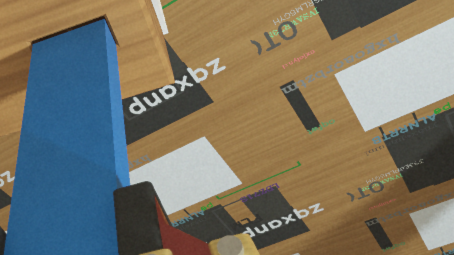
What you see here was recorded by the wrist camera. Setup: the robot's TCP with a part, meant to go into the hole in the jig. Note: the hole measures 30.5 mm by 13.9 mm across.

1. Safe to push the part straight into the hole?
Yes. It's lined up and straight, so slide it straight in.
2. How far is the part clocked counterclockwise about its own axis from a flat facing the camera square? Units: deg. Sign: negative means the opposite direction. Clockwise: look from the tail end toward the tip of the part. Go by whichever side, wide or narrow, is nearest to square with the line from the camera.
24
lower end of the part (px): [74, 44]
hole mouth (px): [73, 44]
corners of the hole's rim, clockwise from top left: [29, 43], [104, 16], [116, 45], [44, 70]
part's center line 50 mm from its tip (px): [72, 134]
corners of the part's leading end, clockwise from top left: [32, 44], [104, 18], [116, 45], [46, 69]
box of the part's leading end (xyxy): [32, 18, 116, 69]
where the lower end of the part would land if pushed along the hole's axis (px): [74, 44]
